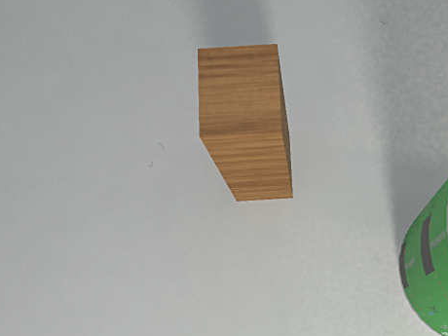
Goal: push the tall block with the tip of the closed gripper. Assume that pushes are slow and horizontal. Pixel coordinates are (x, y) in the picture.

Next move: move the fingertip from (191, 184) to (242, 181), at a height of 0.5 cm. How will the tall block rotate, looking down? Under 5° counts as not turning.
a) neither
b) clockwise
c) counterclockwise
c
